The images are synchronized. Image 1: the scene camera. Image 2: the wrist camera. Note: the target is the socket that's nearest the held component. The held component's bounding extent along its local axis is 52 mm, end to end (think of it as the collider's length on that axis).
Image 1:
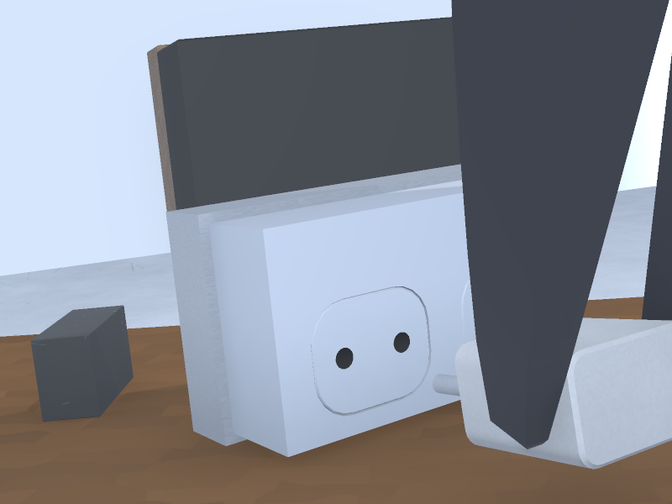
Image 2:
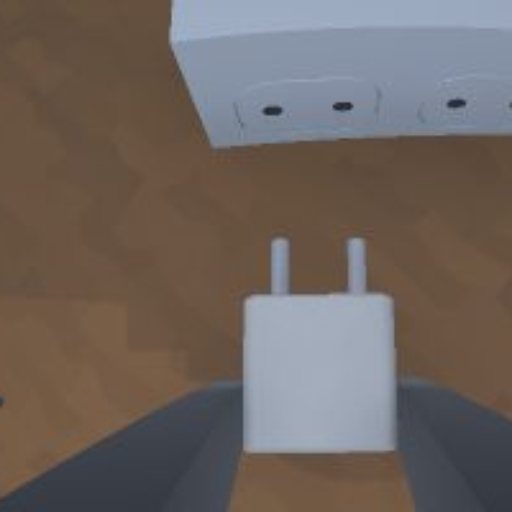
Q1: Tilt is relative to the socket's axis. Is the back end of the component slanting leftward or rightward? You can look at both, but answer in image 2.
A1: It slants leftward.

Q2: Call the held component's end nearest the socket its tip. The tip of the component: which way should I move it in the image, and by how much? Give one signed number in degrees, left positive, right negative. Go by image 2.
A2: 3°

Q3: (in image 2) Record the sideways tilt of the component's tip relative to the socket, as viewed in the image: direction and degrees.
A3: Right, 3°

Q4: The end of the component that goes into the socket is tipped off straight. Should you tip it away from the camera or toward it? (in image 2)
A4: toward

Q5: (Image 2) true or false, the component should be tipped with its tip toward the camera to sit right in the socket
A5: true
